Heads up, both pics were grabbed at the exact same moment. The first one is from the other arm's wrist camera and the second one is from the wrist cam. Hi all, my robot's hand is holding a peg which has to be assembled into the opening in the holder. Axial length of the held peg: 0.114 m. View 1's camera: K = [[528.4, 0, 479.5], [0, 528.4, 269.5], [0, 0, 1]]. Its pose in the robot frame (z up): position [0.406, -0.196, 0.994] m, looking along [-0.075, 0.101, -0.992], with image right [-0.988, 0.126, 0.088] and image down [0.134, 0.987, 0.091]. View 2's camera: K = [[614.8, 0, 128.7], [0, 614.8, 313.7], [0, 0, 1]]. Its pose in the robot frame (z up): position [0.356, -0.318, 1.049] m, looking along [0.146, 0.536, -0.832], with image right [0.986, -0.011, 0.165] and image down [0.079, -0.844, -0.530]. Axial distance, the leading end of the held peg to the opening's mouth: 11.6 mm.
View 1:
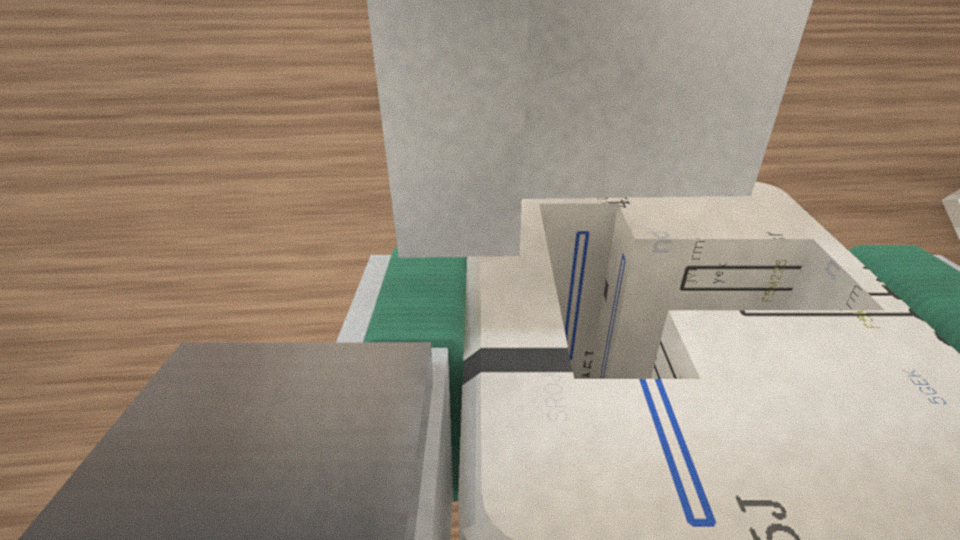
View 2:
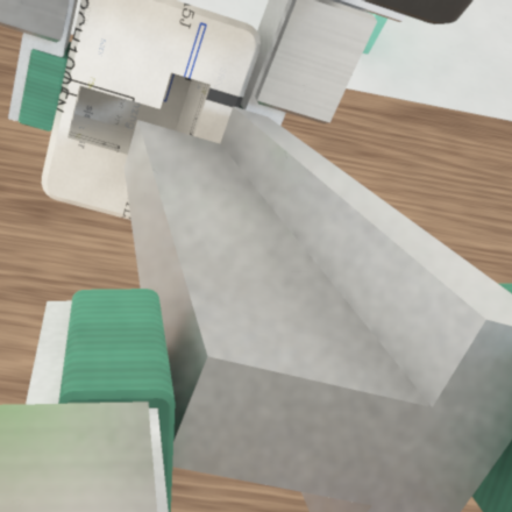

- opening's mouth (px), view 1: (699, 271)
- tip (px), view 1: (571, 169)
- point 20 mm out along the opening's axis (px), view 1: (750, 91)
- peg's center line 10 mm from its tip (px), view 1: (580, 69)
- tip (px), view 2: (189, 160)
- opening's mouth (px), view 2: (132, 129)
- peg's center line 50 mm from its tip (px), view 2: (223, 224)
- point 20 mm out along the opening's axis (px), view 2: (135, 146)
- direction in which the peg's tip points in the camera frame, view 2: [-0.04, -0.46, 0.89]
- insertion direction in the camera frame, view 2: [-0.02, -0.47, 0.88]
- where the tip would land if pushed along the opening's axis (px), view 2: (184, 150)
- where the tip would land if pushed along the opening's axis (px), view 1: (561, 263)
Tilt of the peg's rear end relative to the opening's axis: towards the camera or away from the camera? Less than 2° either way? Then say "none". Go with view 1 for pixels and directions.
none
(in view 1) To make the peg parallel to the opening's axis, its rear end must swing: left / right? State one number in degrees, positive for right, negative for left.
0
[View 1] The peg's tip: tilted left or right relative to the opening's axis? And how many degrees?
0°
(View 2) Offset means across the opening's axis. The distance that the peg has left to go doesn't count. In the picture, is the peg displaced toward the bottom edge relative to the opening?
Yes
